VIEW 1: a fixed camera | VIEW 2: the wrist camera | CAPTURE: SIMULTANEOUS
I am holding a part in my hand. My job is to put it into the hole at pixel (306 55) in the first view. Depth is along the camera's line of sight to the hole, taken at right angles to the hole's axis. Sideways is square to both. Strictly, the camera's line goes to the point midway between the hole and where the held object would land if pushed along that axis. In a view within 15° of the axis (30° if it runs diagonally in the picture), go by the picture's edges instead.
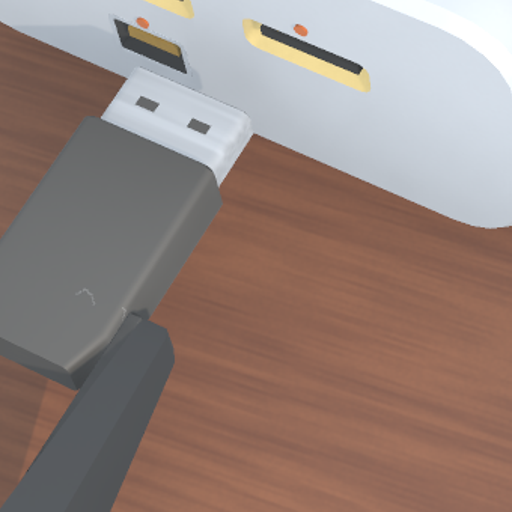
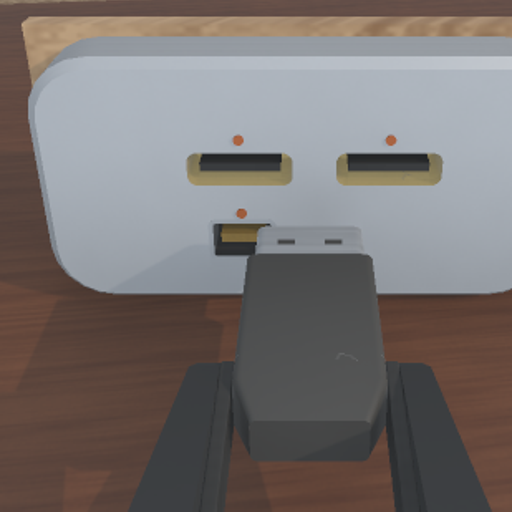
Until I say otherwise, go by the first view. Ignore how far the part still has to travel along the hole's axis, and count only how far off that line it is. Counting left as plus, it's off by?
9.5 mm
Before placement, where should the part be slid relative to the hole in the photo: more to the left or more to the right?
It should be slid more to the right.
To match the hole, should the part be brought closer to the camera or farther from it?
Closer
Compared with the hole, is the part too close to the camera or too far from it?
Too far
